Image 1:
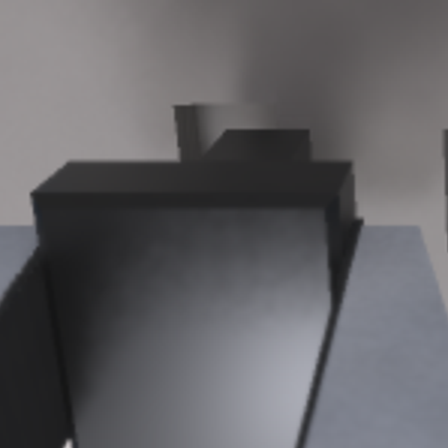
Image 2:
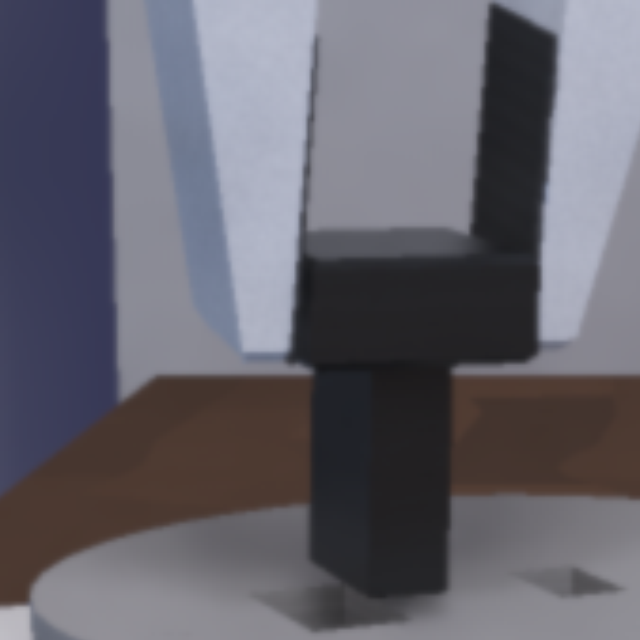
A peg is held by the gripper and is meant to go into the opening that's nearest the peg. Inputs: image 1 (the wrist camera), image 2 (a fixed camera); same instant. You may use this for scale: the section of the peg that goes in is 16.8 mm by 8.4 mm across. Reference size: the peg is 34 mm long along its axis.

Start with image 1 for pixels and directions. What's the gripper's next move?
Shift the peg 4.9 mm to the left and 0.8 mm toward the top of the picture. Then slide it straight in.
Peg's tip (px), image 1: [274, 208]
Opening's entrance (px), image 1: [233, 193]
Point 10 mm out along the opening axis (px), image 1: [208, 221]
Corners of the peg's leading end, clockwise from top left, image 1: [226, 129], [310, 129], [320, 284], [241, 284]
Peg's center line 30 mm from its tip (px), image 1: [207, 321]
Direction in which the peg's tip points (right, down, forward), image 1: [0.00, -0.39, 0.92]
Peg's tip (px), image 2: [377, 577]
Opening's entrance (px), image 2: [328, 607]
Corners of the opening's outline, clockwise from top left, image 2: [246, 594], [343, 583], [414, 620], [312, 632]
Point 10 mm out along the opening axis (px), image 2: [326, 508]
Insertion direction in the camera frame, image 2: [0.02, 0.99, 0.11]
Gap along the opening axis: 2.6 mm
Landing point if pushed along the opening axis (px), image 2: [377, 604]
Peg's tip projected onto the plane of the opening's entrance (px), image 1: [280, 201]
